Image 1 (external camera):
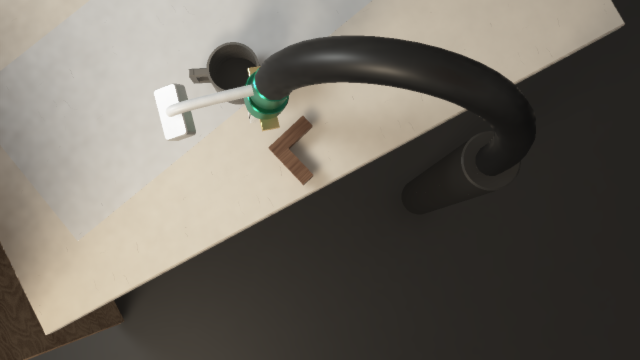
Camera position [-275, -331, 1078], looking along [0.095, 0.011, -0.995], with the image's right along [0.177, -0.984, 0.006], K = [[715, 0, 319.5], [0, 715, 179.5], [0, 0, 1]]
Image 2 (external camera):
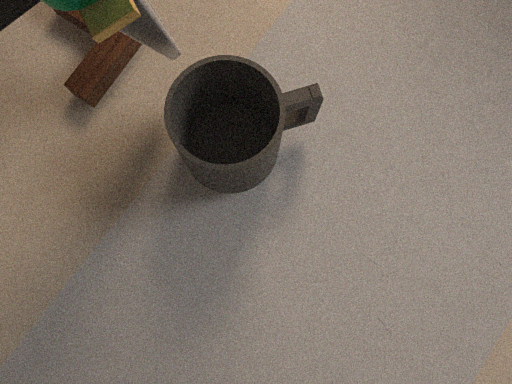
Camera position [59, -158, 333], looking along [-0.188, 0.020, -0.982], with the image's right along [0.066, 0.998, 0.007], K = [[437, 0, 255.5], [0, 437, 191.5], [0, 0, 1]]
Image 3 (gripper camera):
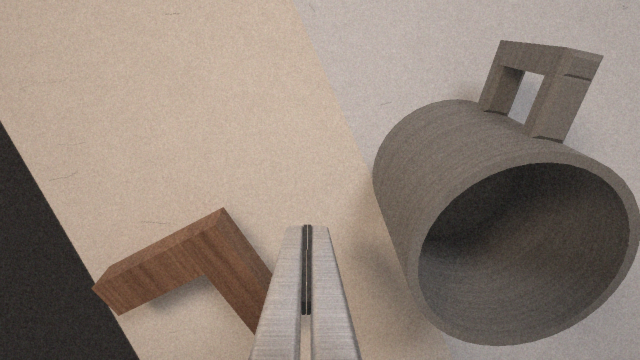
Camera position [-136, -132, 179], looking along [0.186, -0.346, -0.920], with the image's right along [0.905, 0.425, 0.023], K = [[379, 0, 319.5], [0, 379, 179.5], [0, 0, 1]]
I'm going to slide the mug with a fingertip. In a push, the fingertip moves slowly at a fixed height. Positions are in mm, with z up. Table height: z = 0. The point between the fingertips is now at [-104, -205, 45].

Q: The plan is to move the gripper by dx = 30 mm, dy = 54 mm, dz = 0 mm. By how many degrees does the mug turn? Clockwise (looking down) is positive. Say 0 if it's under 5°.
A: 24
